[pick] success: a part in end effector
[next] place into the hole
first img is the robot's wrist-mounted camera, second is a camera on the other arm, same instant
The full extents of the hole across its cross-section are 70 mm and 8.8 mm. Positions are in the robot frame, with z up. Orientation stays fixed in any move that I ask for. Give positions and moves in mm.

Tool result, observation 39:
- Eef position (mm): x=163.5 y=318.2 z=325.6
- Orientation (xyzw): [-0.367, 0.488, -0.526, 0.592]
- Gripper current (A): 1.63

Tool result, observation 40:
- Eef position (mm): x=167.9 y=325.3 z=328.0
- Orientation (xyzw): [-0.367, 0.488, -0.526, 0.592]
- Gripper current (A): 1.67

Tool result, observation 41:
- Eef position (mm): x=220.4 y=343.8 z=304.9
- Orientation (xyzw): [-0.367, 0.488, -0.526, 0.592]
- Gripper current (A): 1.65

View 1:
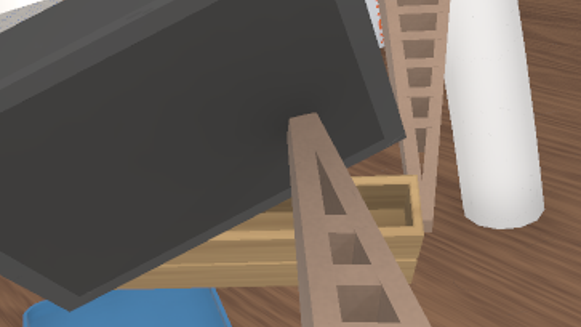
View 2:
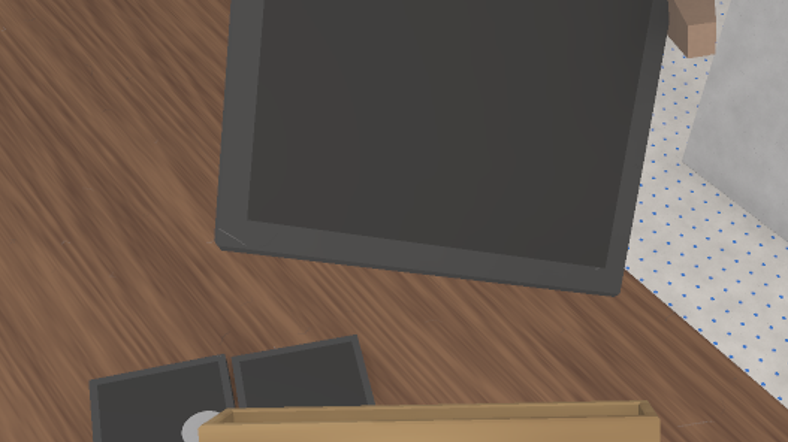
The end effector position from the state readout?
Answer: x=220.4 y=343.8 z=304.9

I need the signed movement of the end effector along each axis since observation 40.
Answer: x=52.5 y=18.5 z=-23.1
